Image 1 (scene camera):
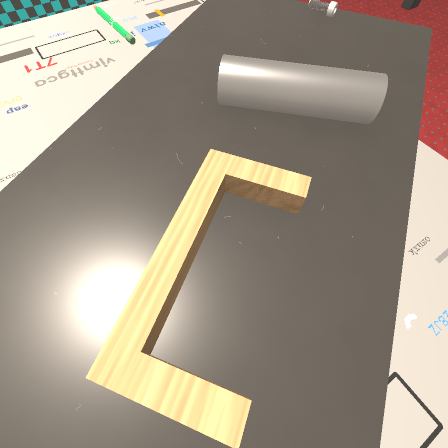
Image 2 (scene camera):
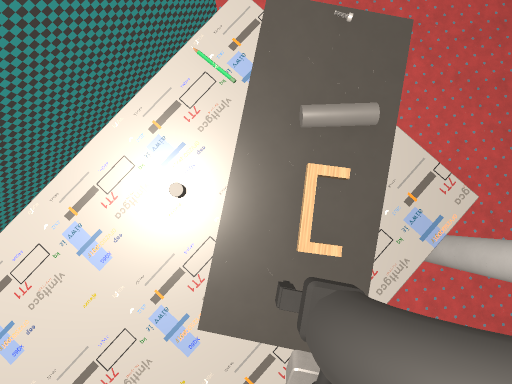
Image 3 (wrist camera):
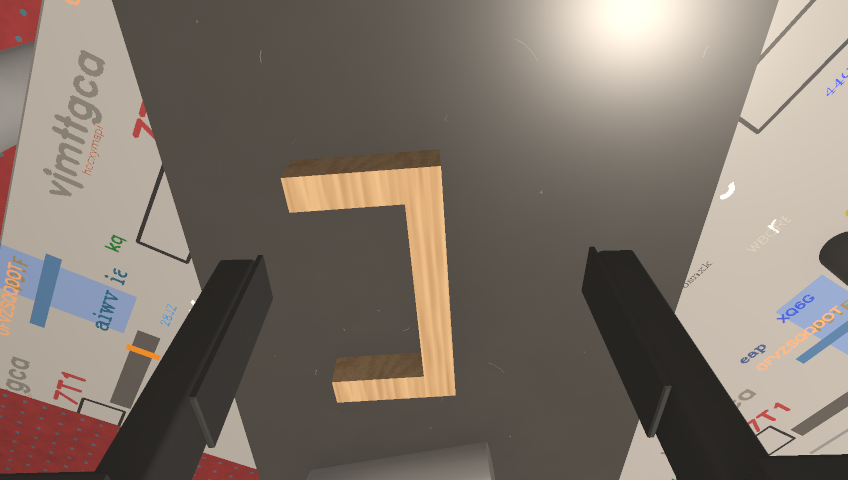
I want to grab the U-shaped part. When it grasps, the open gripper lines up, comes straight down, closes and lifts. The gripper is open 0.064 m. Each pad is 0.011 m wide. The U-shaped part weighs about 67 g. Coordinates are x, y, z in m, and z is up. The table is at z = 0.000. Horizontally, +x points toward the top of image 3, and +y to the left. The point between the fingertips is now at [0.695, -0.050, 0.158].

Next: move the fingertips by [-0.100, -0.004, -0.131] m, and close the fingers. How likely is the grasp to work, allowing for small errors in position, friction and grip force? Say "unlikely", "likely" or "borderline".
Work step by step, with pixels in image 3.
Open fingertips: [370, 283] and [490, 280]
Their height above the table: 0.027 m
Way in: clear.
Between the pads: nothing. They close 0.006 m short of it.
Answer: unlikely
